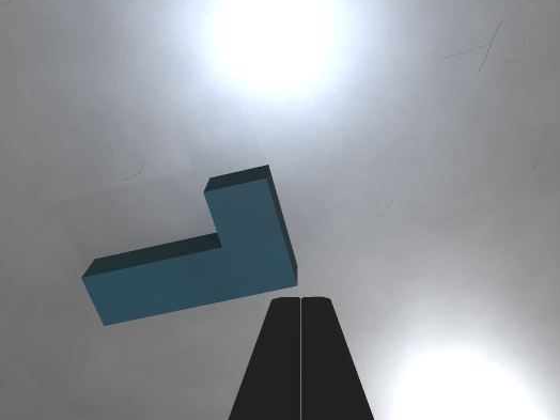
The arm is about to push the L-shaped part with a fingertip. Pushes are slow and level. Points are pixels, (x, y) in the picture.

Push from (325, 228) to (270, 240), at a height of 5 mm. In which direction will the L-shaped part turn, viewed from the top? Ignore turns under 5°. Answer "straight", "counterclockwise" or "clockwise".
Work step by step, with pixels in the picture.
In the picture, it goes mostly left.
The center of mass is at (204, 257).
The push's line passes through the center of mass.
Pushing left, through the center of mass, slides it with almost no turn.
Answer: straight
